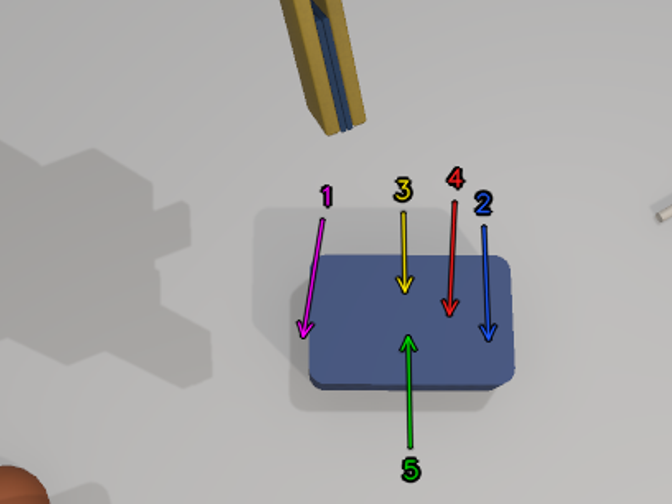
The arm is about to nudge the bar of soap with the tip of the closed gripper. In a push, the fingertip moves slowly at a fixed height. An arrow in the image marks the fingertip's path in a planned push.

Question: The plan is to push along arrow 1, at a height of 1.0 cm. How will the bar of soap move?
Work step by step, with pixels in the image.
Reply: The push goes from (322, 219) to (303, 336).
In the image, it goes mostly down.
The center of mass is at (407, 324).
The push's line passes left of the center of mass.
Pushing down, left of the center of mass, turns it counterclockwise.
Answer: It slides, and turns counterclockwise by about 35° (seen from above).
